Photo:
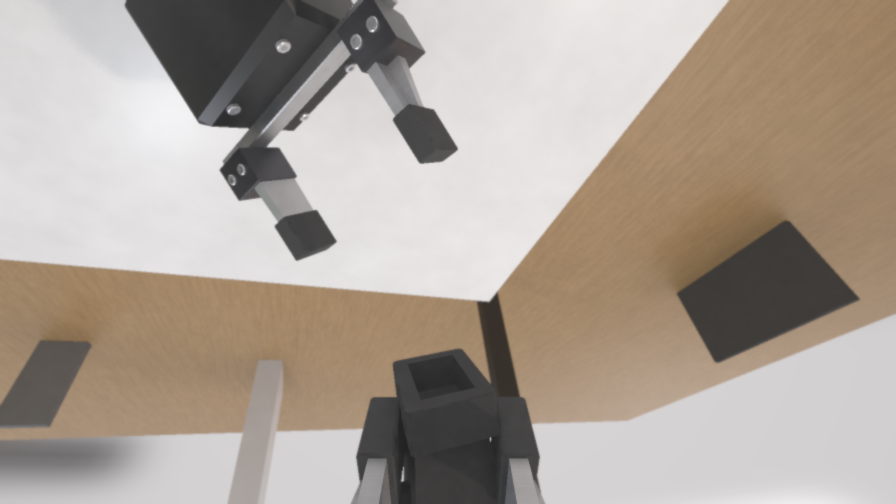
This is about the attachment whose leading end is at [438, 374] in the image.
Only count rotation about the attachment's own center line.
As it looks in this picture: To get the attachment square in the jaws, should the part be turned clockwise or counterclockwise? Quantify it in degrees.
Clockwise, 15 degrees

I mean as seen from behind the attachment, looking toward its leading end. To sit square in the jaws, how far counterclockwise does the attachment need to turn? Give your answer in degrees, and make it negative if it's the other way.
15
